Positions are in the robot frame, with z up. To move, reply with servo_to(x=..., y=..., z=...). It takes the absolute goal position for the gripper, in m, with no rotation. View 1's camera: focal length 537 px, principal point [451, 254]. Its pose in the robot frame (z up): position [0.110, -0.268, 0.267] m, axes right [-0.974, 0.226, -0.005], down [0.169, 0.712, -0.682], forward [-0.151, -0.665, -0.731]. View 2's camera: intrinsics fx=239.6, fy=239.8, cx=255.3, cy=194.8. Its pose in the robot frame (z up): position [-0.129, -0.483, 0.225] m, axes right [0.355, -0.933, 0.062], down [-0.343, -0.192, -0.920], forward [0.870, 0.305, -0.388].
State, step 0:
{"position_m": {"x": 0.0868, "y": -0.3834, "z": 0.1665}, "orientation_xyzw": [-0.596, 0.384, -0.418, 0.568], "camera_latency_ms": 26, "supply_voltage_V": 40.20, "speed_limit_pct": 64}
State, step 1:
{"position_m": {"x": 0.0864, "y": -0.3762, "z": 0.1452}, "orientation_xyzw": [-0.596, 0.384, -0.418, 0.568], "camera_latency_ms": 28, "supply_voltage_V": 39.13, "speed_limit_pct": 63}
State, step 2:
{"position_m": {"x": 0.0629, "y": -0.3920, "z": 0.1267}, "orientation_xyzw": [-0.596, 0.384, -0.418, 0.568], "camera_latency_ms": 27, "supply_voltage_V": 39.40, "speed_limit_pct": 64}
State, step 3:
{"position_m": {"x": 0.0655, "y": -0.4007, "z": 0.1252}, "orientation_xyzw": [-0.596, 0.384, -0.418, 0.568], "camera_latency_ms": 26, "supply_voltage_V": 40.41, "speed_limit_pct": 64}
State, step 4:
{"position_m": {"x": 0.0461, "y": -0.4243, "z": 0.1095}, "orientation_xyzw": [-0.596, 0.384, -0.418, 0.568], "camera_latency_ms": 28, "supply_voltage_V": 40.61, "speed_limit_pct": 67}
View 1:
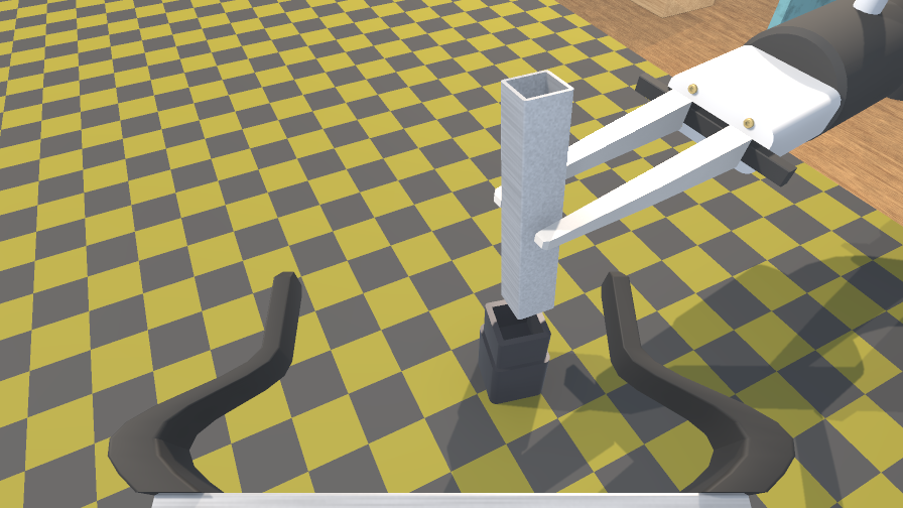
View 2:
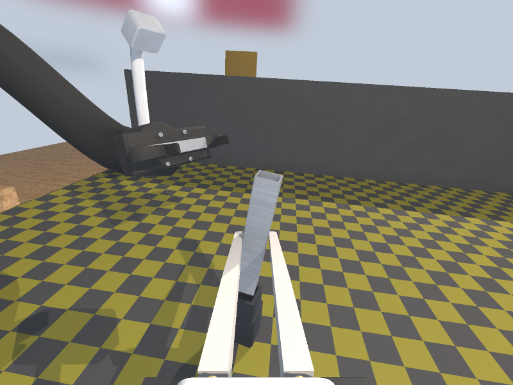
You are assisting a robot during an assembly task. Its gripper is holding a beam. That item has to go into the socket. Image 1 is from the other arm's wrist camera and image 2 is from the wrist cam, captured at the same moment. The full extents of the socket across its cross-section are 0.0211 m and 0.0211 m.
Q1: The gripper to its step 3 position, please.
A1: servo_to(x=0.0655, y=-0.4007, z=0.1252)
